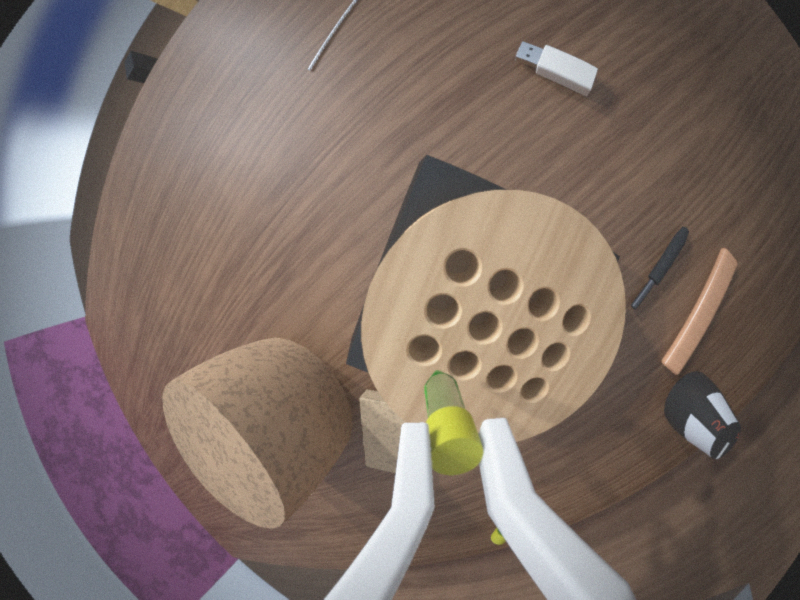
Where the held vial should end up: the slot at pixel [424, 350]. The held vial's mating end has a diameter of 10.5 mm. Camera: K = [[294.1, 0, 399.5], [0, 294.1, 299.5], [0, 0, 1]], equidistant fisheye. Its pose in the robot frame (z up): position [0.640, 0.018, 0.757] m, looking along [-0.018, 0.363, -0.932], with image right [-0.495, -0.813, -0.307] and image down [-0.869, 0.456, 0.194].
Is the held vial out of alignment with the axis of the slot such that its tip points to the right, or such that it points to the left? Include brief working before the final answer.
Tip at (437, 373)
30 mm back along its center line: (450, 431)
If it were straight, that would be at (441, 433)
The difference has a component of 9.6 px to the right
At about 3.97 px/mm, that's 9.6 / 3.97 = 2.4 mm
Its rear end leans asin(2.4 / 30) = 5° that way, so its tip points to the left
So: left
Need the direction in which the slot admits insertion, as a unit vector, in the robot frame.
[0.20, 0.15, -0.97]
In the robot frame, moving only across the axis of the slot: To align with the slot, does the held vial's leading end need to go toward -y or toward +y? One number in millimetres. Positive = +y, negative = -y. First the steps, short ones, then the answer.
Move to the right ≈ -4.4 mm, along [-0.45, -0.86, -0.22]
Move further from the camera ≈ -5.4 mm, along [-0.87, 0.48, -0.11]
y: -4.4 × -0.86 + -5.4 × 0.48 = 1.2 mm
So: 1.2
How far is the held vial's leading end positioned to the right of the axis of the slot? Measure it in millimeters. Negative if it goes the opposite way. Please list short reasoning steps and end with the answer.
Tip at (437, 373), slot at (424, 350)
Gap along the axis ≈ 6.7 mm
Pushed straight in, it lands at (436, 363)
Its miss has a component of 12.4 px to the right
Scale that way ≈ 2.81 px/mm
Offset = 12.4 / 2.81 = 4.4 mm
So: 4.4
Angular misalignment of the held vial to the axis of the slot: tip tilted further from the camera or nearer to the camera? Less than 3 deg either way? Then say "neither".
neither
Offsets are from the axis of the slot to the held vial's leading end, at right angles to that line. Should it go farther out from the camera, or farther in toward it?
Farther in toward the camera, 5.4 mm.
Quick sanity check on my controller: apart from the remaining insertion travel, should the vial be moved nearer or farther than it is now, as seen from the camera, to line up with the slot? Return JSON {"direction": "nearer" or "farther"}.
{"direction": "nearer"}
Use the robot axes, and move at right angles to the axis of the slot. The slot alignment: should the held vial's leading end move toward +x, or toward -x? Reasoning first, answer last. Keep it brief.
Move to the right ≈ -4.4 mm, along [-0.45, -0.86, -0.22]
Move further from the camera ≈ -5.4 mm, along [-0.87, 0.48, -0.11]
x: -4.4 × -0.45 + -5.4 × -0.87 = 6.7 mm
So: +x
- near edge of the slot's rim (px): (423, 336)
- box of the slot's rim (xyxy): [408, 336, 439, 364]
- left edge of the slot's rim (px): (408, 351)
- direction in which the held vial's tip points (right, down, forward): [0.00, -0.27, 0.96]
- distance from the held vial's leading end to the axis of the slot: 7.0 mm
